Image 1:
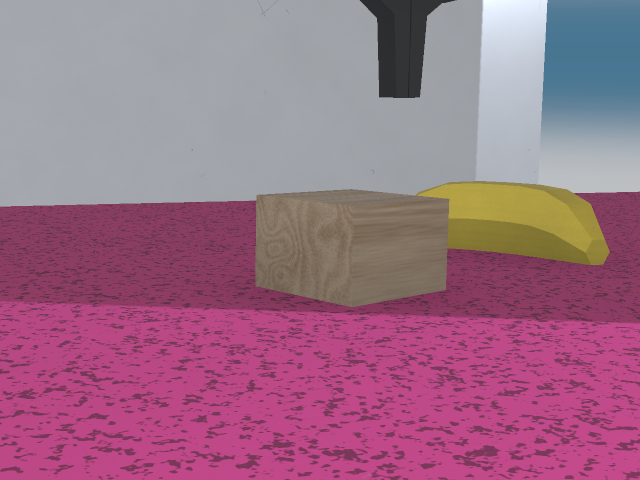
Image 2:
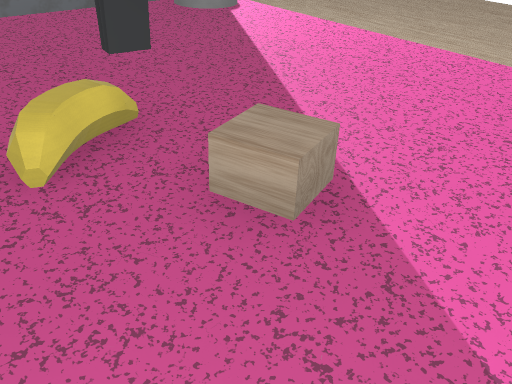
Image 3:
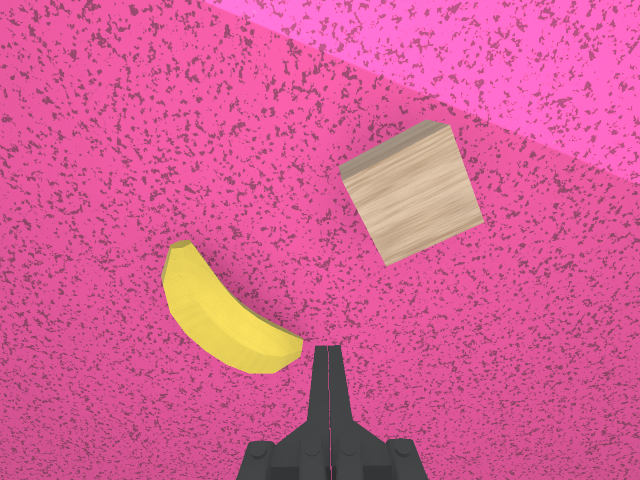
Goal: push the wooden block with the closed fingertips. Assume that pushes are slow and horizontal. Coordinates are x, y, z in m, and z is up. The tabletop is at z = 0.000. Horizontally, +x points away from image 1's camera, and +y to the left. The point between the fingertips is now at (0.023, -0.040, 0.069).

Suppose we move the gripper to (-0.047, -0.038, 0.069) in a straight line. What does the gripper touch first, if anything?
Nothing
